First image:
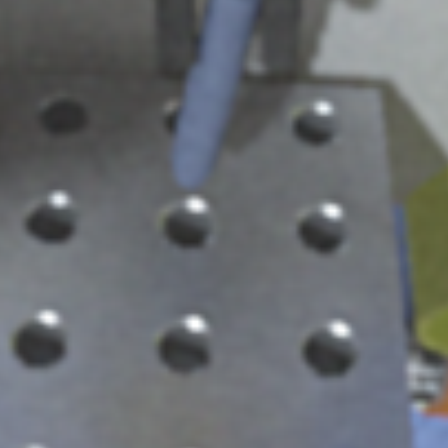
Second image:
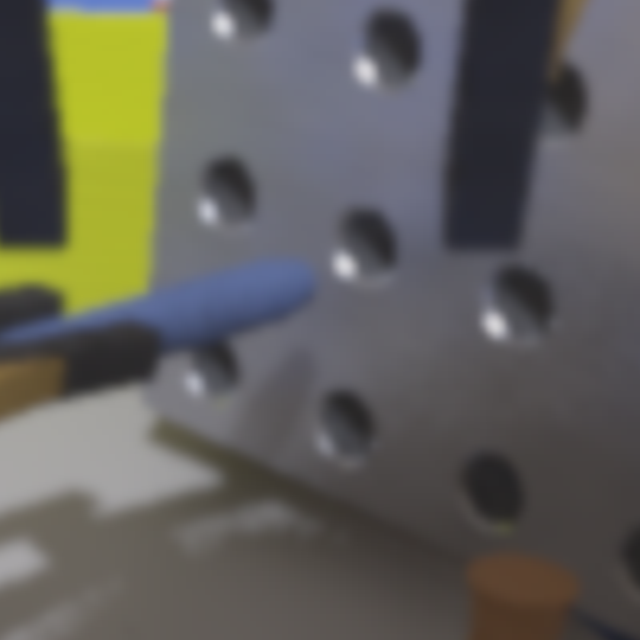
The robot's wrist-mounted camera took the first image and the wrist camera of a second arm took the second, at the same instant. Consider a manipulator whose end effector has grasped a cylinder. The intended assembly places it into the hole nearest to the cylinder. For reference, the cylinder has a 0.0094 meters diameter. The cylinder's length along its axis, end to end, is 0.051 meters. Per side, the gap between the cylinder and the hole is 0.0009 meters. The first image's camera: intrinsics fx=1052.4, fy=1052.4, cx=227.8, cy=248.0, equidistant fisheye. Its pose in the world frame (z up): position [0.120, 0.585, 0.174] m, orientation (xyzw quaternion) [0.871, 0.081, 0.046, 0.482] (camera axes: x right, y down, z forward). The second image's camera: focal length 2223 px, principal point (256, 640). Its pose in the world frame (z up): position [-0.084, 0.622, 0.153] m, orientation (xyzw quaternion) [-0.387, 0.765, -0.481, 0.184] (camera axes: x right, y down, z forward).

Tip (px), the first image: (189, 177)
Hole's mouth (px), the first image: (187, 225)
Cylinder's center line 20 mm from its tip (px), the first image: (207, 108)
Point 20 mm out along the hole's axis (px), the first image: (191, 169)
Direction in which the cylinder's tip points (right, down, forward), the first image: [-0.19, 0.60, 0.78]
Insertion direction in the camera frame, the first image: [-0.07, 0.53, 0.85]
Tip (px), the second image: (303, 281)
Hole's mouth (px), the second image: (365, 245)
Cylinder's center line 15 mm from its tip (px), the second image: (222, 305)
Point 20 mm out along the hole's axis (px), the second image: (273, 268)
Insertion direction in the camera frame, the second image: [0.69, -0.28, 0.66]
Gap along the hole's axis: 13.4 mm
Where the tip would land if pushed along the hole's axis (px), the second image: (364, 265)
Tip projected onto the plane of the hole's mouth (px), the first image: (187, 213)
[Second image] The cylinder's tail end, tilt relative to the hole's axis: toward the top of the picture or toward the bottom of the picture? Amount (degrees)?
2 degrees down
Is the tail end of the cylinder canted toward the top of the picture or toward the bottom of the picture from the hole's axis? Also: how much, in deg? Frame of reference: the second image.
2 degrees down
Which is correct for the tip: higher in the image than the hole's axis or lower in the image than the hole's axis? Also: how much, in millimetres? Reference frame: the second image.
2.7 mm lower
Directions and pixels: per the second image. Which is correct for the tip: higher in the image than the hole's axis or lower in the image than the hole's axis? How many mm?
2.7 mm lower
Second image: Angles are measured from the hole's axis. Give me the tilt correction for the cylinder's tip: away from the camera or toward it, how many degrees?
Away from the camera, 9°
